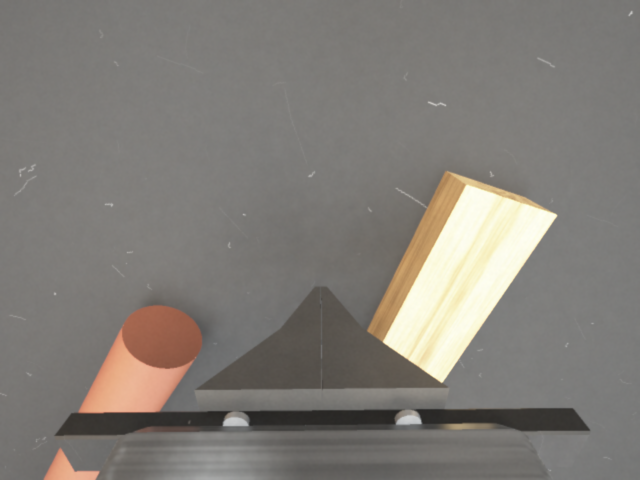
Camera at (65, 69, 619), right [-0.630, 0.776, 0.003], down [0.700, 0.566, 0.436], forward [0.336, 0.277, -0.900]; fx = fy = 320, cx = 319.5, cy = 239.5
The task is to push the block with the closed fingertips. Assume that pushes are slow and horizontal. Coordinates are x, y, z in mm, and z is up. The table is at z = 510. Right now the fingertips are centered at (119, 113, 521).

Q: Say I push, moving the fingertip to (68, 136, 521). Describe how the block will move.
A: It slides, and turns clockwise by about 20° (seen from above).

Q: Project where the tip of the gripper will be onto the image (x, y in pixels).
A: (469, 230)

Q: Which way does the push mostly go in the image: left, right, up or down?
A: right
